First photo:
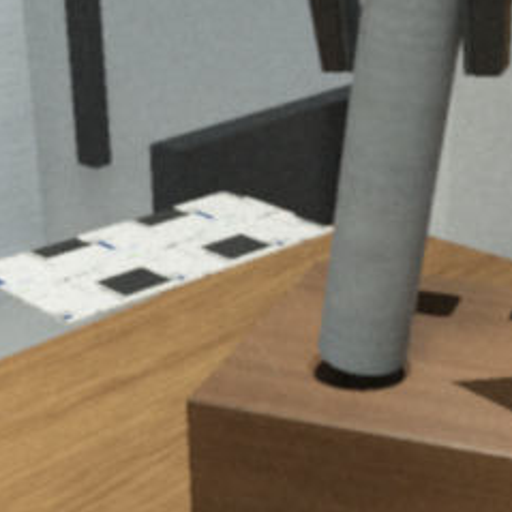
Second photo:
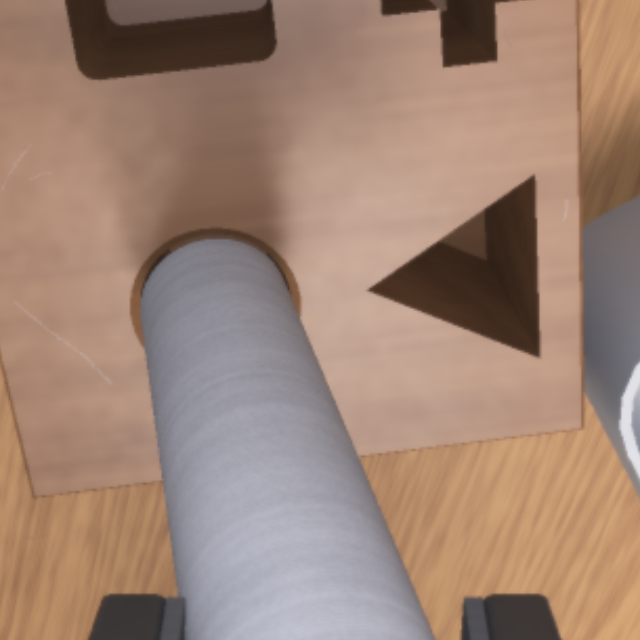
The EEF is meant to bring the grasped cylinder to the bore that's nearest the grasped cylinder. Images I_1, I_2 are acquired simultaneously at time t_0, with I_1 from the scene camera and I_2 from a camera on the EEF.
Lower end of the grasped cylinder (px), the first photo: (362, 351)
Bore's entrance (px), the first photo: (359, 367)
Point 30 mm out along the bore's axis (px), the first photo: (361, 286)
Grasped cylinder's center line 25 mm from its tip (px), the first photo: (372, 286)
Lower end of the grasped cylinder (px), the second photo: (215, 308)
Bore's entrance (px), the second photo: (216, 308)
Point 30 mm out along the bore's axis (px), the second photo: (214, 372)
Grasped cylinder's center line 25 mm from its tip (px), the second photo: (230, 363)
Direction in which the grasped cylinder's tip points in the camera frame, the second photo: [-0.20, -0.42, 0.88]
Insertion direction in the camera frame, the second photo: [-0.07, -0.41, 0.91]
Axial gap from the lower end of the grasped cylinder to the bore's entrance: 5.1 mm
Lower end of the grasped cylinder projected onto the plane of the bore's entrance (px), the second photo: (215, 298)
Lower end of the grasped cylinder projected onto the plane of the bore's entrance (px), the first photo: (362, 364)

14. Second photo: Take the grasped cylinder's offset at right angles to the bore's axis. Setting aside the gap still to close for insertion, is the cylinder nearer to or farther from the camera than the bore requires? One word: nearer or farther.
nearer

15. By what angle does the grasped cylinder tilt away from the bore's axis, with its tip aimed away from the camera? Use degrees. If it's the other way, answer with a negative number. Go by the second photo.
-1

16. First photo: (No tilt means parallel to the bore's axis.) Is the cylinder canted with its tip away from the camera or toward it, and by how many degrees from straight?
Tip away from the camera, 4°

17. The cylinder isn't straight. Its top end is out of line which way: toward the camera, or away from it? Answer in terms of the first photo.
toward

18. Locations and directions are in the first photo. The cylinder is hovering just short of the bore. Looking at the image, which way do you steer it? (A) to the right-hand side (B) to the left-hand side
B
